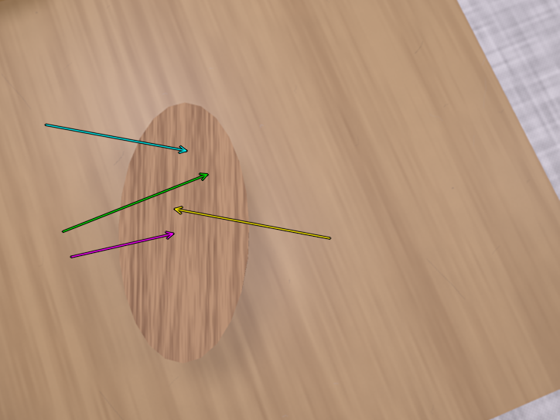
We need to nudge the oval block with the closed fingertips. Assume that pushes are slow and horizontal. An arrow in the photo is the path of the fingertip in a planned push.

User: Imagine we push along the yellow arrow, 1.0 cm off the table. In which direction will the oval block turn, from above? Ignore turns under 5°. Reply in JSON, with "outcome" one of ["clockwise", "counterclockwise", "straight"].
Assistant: {"outcome": "counterclockwise"}

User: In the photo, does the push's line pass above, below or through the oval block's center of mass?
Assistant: Above it

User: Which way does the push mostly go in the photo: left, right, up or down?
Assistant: left

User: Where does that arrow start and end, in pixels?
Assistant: From (329, 238) to (175, 209)
